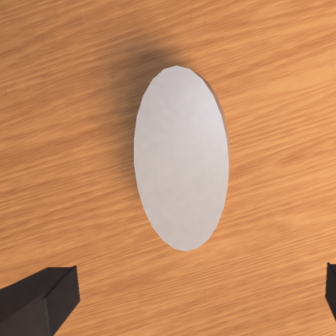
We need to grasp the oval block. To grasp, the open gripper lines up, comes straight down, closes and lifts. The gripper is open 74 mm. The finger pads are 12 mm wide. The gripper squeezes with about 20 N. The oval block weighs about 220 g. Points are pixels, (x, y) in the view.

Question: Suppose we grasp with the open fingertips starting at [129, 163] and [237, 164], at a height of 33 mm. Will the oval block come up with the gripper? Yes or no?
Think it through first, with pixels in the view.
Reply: Way in: clear.
The fingers overlap it by 6 mm from their tips.
Width at the pads: 62 mm
Once gripped, the pads press on it head-on.
Weight: about 220 g
Center of mass: [186, 158], 1 mm horizontally from the middle of where it's gripped
The pads can hold that.
Answer: Yes
